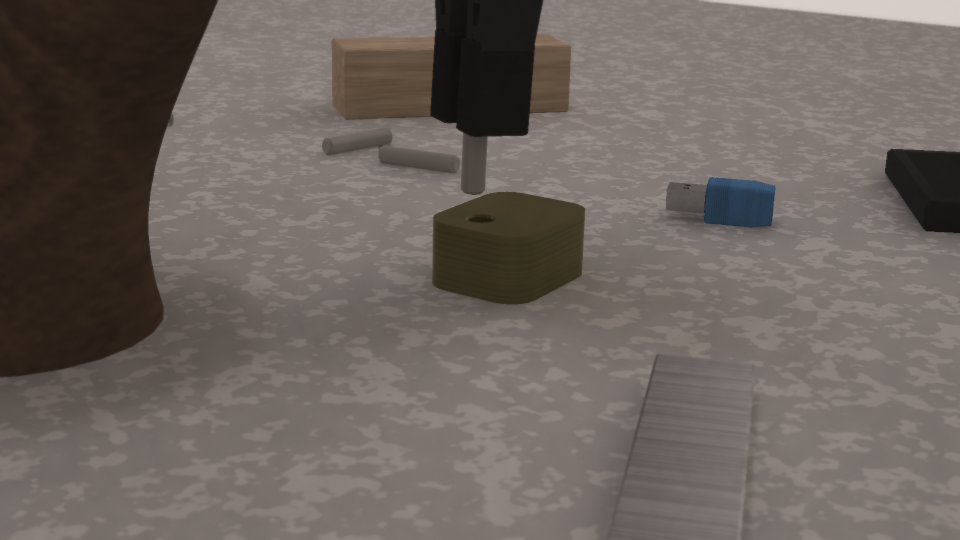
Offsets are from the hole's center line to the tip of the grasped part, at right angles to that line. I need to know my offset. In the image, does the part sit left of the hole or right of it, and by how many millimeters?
Left of it, 2 mm
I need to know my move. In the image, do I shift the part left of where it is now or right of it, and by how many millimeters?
Right of it, 2 mm
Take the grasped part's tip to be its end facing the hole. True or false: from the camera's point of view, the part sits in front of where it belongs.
True
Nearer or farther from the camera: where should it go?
farther
